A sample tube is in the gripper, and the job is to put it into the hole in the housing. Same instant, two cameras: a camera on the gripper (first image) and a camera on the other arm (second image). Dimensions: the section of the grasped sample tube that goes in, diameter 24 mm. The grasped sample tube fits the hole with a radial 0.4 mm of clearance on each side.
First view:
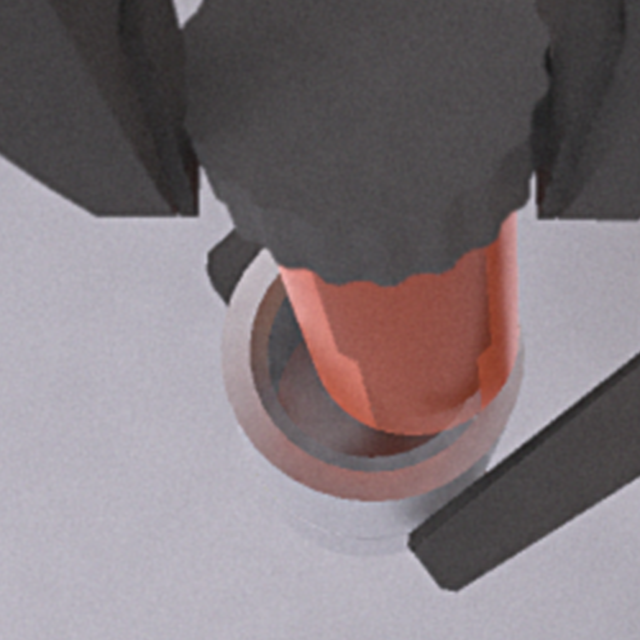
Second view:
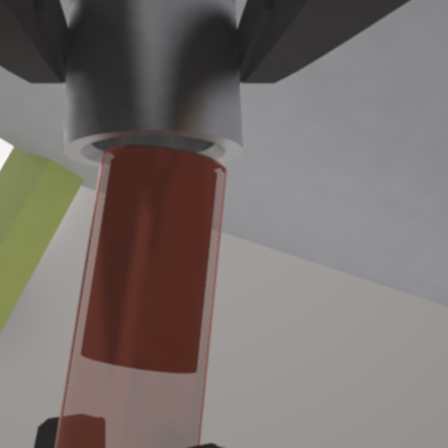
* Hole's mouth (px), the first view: [372, 348]
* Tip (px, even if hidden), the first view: [415, 336]
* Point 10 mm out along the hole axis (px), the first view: [373, 326]
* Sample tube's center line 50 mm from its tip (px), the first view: [378, 142]
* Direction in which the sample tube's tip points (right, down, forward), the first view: [0.08, 0.44, 0.89]
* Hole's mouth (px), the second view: [152, 153]
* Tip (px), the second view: [165, 158]
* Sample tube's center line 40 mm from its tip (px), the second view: [135, 386]
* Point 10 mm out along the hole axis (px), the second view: [153, 203]
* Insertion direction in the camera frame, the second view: [0.00, -0.94, 0.33]
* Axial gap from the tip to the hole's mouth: 2.1 mm
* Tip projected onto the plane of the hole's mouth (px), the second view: [165, 148]
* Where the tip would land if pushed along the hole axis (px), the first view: [414, 341]

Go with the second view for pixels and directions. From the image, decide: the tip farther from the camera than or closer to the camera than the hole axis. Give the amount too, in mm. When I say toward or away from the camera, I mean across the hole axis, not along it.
Closer, 4.3 mm

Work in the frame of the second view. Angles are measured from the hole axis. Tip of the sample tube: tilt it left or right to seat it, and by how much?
Left by 8°

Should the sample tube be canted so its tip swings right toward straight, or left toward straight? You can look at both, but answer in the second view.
Left

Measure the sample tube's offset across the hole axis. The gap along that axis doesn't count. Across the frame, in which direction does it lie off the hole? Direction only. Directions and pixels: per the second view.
right

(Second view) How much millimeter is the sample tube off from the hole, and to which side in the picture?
2.4 mm to the right

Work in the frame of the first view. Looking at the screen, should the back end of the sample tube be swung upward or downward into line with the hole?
downward

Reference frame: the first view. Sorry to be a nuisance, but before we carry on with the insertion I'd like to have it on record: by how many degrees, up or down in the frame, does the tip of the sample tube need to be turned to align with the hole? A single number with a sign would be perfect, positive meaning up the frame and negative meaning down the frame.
+5°
